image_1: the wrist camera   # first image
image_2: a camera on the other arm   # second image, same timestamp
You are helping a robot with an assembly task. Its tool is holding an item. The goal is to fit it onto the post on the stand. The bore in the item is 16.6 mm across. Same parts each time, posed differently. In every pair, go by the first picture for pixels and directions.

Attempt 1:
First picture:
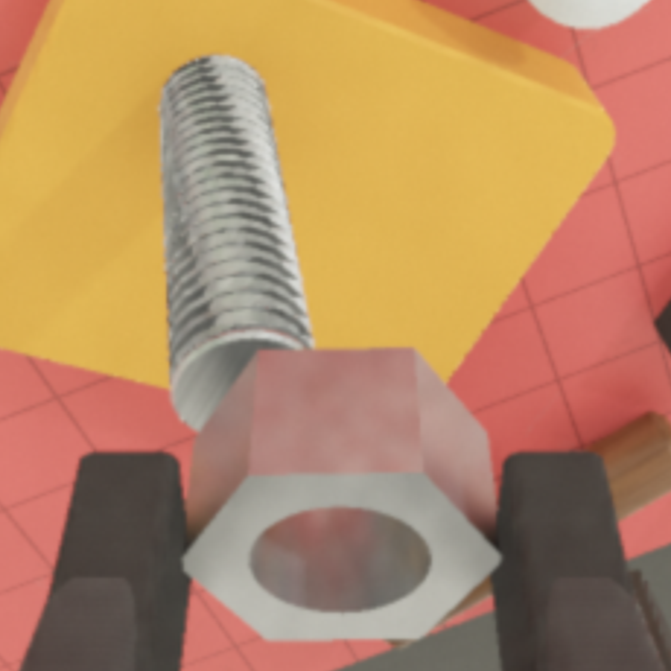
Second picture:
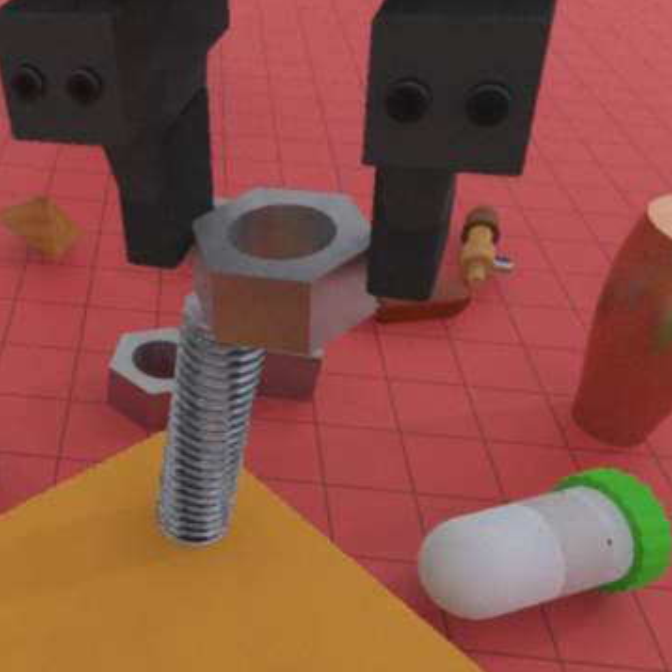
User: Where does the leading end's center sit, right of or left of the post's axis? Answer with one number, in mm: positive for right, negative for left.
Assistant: 8.8
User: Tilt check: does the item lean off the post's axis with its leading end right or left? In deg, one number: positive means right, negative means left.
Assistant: 10

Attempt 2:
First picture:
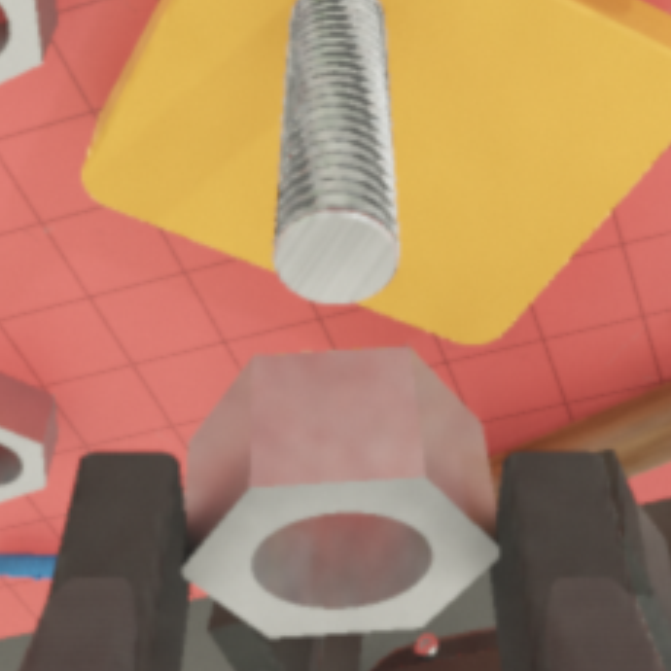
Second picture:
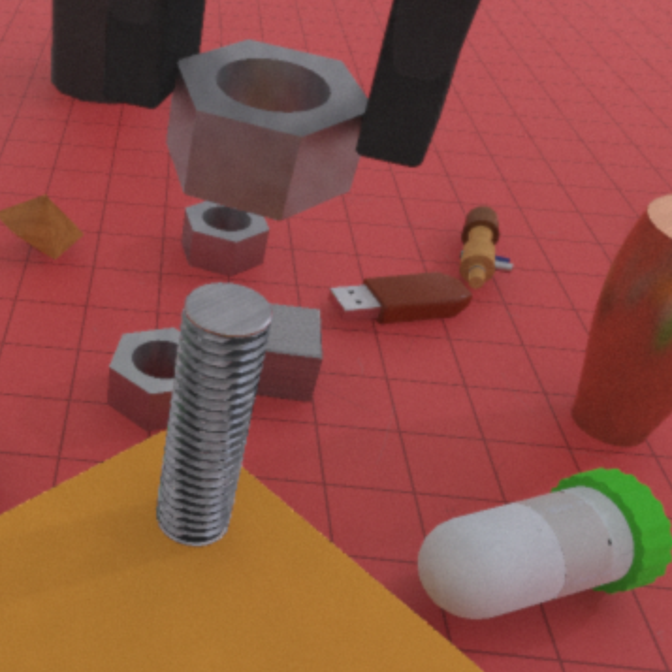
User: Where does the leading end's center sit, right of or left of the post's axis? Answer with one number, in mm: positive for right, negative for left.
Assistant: 0.0
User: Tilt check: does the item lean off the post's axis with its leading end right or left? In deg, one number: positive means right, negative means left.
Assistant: -3

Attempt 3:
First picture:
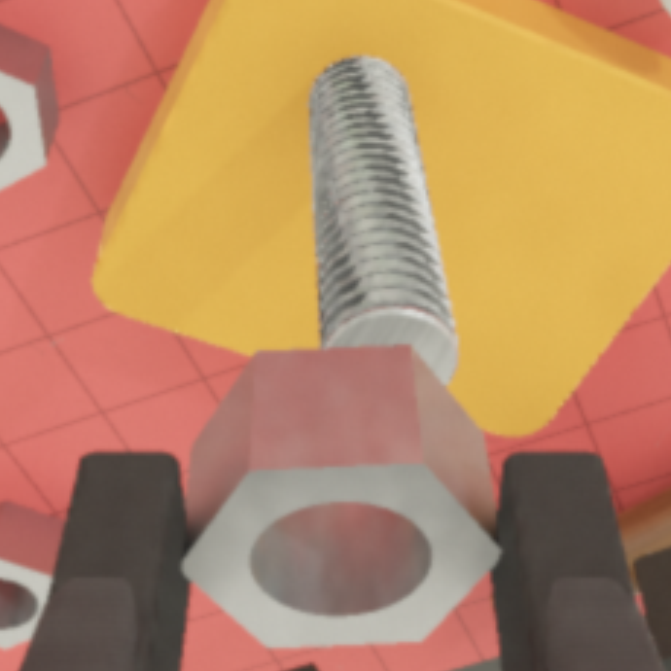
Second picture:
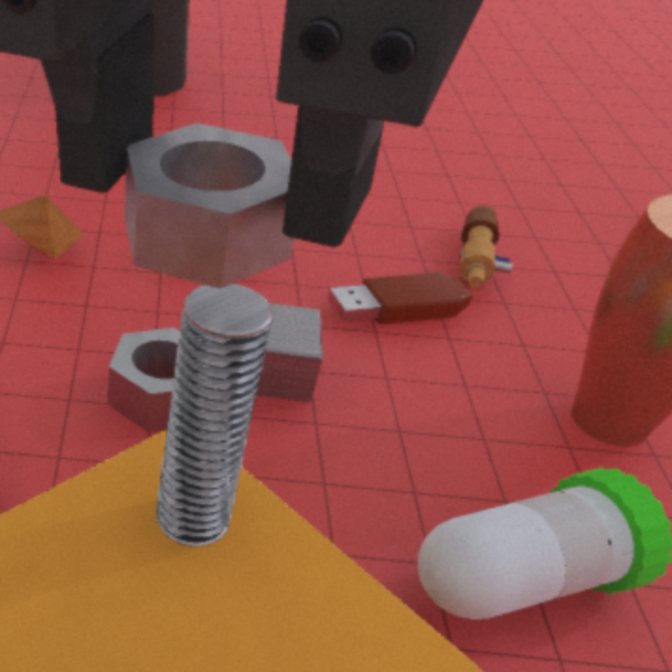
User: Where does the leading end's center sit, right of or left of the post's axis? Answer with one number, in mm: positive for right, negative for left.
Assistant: -6.3
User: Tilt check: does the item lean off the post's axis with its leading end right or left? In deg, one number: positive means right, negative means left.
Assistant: 1

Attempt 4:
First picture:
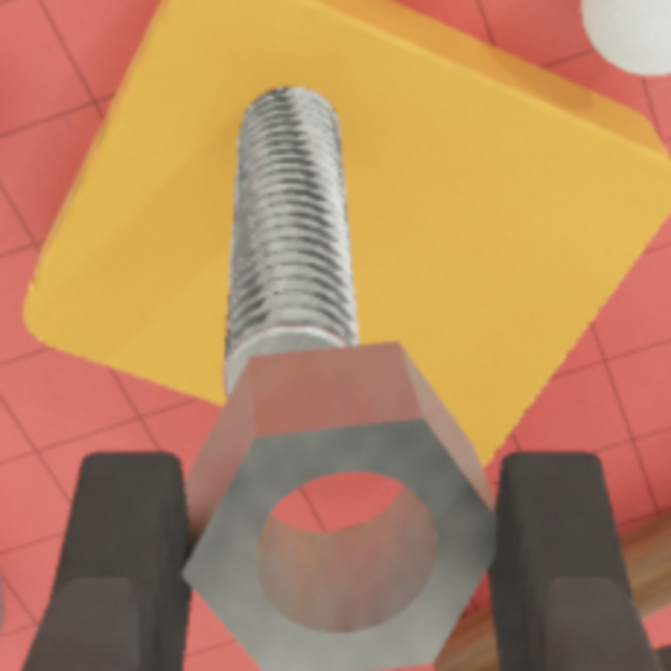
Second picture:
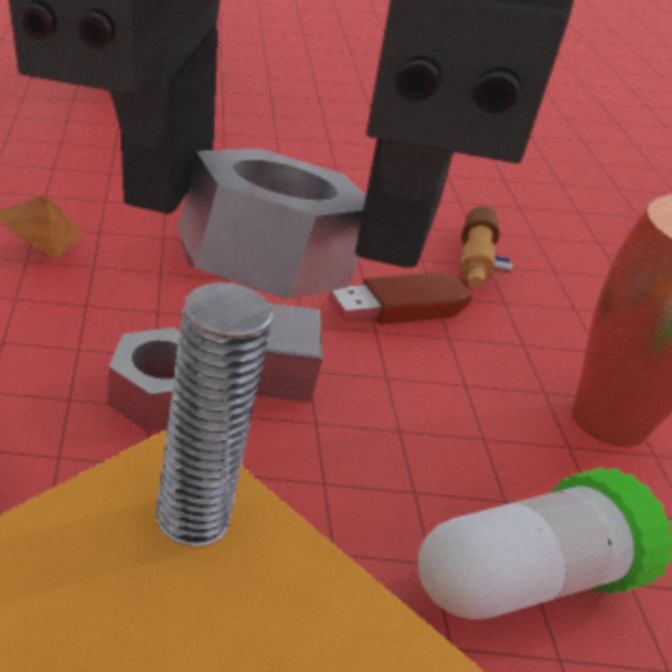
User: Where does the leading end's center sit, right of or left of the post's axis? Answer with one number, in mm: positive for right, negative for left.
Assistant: 3.9
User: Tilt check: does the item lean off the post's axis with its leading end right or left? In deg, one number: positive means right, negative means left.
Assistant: -4

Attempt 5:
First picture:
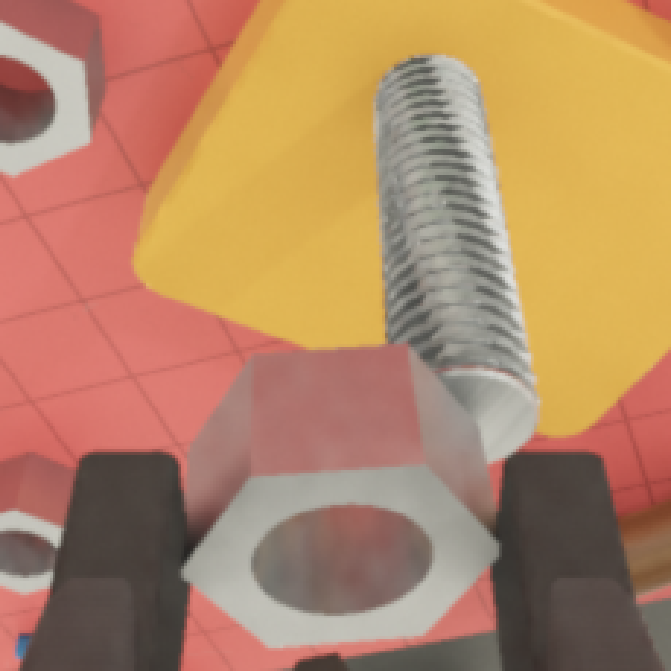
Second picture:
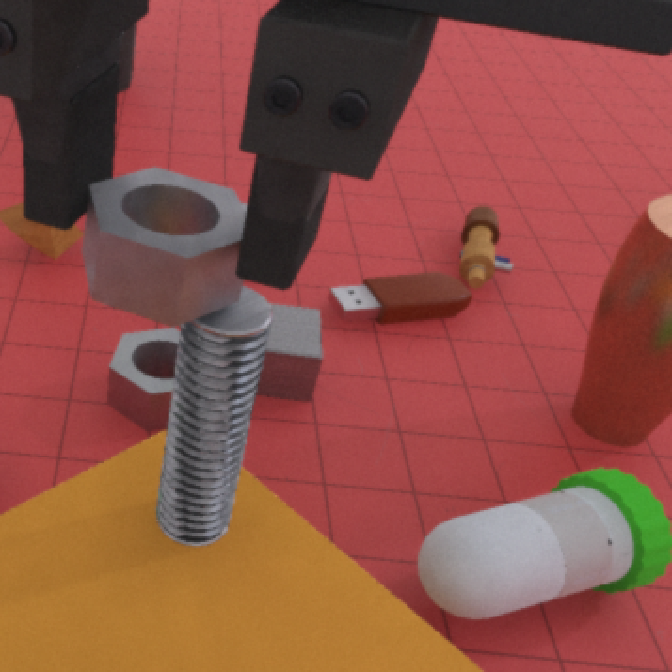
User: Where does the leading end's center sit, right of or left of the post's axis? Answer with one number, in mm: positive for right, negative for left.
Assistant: -13.3
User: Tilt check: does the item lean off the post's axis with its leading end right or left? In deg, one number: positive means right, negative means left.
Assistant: -4
